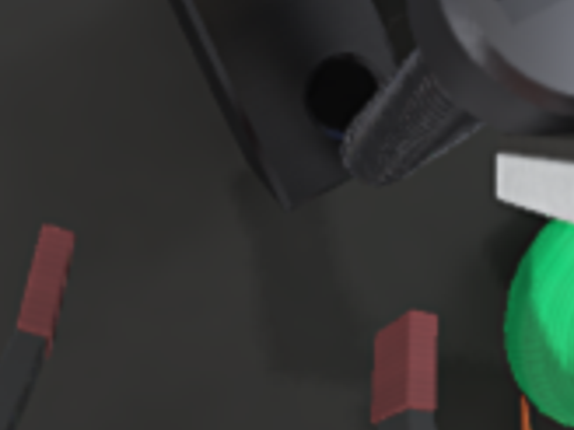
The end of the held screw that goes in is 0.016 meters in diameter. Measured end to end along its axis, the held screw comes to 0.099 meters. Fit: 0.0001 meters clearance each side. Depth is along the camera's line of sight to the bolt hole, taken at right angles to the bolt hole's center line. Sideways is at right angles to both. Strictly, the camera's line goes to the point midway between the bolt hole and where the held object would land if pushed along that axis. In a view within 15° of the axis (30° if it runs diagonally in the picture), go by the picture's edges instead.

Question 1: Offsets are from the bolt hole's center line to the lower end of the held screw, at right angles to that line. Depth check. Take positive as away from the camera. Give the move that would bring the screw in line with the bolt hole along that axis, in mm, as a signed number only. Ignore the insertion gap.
-10
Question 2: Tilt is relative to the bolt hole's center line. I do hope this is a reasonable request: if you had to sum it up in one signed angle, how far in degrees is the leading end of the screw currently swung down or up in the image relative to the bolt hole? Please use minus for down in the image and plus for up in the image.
-16°
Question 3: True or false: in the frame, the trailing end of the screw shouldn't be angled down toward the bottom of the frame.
False
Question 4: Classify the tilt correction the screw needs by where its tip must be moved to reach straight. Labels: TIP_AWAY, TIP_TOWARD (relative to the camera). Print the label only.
TIP_TOWARD
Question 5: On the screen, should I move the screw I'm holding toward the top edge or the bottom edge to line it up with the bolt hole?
top
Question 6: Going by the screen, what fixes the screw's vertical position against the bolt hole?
Bring it higher
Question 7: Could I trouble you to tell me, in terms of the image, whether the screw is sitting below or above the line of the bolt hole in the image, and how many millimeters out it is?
Below, 8 mm
